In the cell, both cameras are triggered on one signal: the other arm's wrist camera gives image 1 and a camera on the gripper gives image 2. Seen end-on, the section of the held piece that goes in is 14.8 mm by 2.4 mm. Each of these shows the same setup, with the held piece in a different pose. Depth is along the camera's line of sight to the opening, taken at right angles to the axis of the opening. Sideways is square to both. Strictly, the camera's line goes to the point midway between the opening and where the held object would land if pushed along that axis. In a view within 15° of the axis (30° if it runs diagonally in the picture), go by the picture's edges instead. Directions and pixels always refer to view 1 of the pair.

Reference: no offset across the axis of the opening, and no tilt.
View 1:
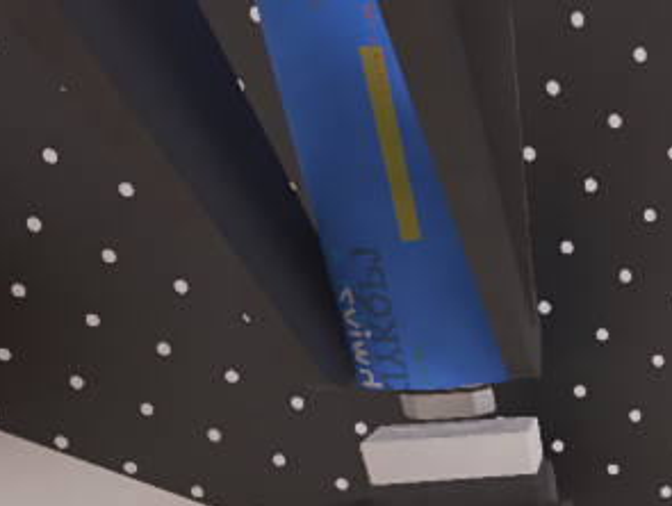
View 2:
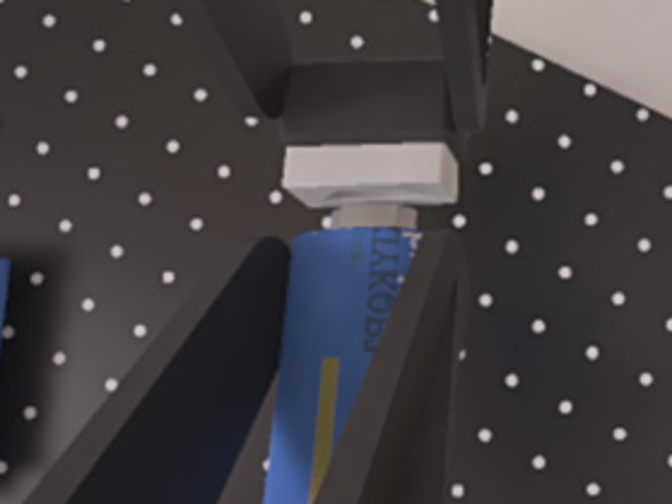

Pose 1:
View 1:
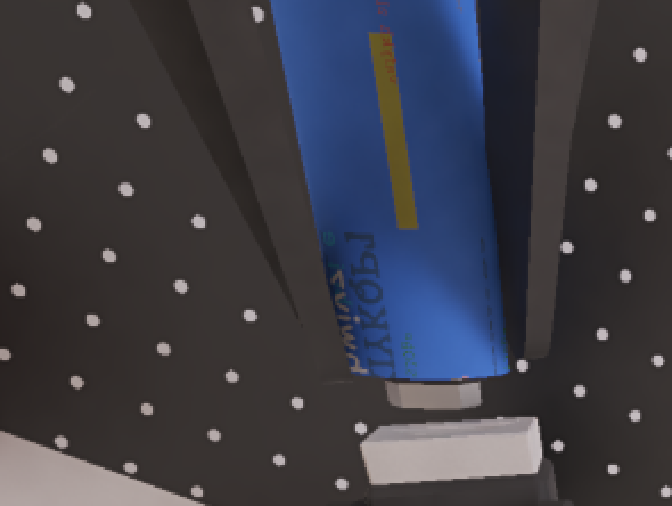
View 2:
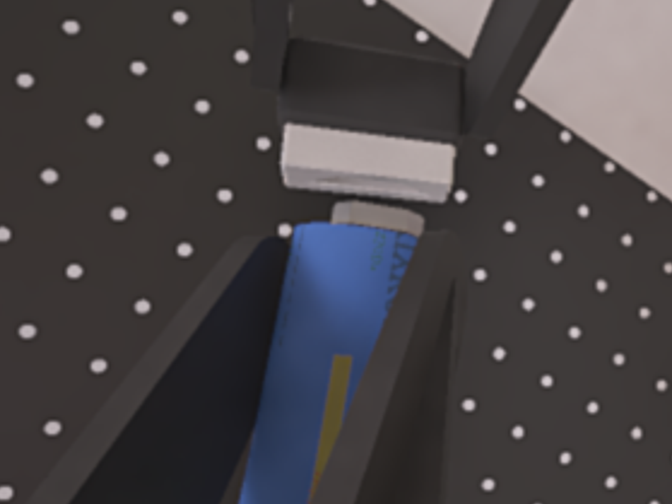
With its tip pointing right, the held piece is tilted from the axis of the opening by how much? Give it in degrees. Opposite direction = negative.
-4

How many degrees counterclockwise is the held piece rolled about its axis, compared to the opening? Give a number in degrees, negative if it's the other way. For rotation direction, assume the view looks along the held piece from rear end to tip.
0

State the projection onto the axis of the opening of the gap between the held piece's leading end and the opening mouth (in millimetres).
3.9 mm

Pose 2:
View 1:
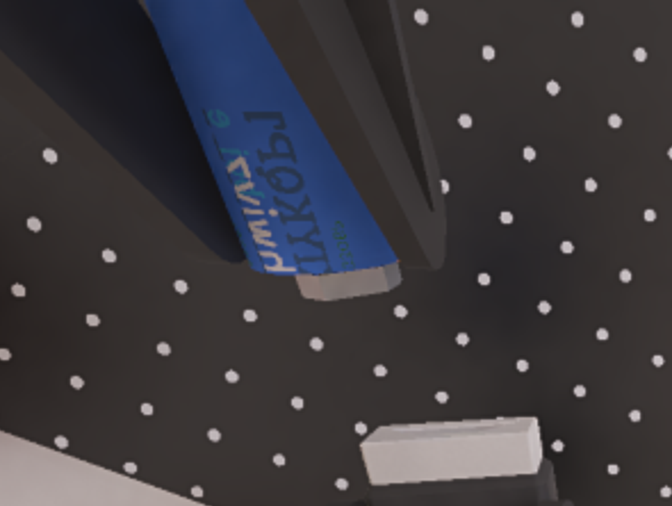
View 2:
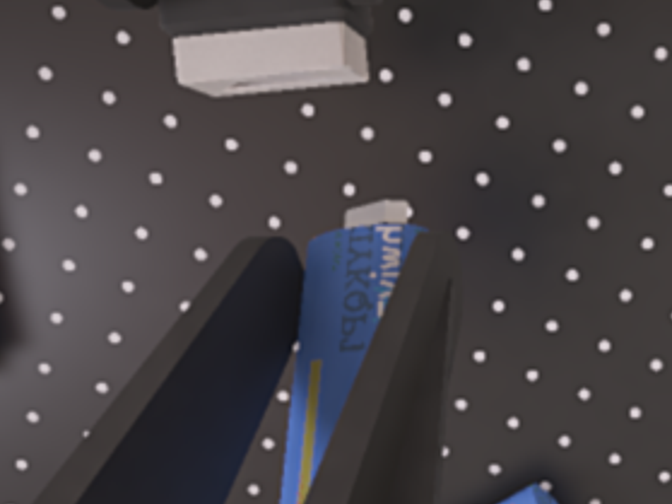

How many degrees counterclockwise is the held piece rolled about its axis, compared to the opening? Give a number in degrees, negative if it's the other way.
27

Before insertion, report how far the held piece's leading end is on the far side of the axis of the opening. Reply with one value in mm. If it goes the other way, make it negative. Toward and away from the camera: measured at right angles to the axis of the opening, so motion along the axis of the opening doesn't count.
8.1

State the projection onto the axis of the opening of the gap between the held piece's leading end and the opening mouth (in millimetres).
21.6 mm
